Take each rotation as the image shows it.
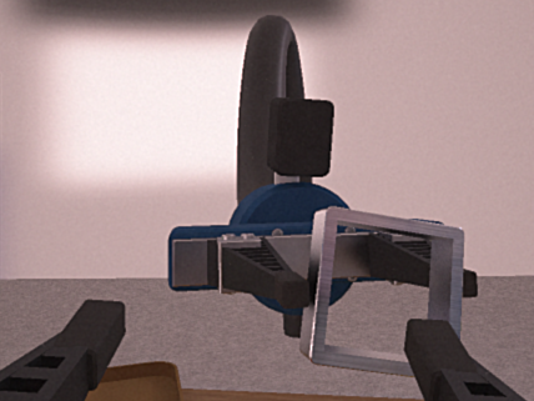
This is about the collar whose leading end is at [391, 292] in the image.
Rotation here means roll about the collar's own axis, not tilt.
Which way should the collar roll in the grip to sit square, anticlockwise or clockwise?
anticlockwise

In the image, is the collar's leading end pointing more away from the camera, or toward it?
toward
